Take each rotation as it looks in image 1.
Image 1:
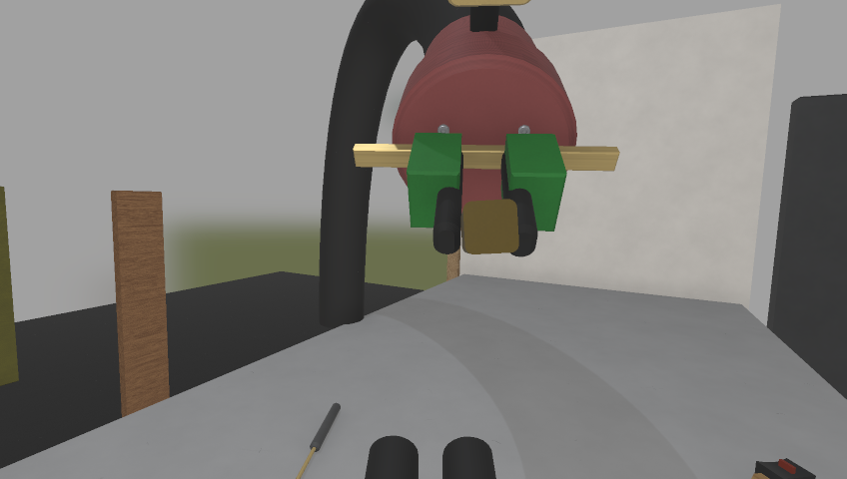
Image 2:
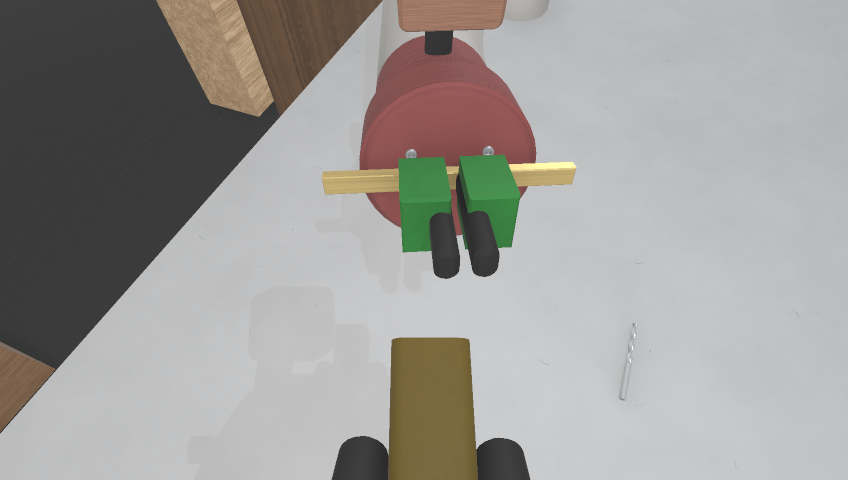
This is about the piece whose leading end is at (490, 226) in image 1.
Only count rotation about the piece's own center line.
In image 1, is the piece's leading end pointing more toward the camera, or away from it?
toward
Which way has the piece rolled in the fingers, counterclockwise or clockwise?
counterclockwise
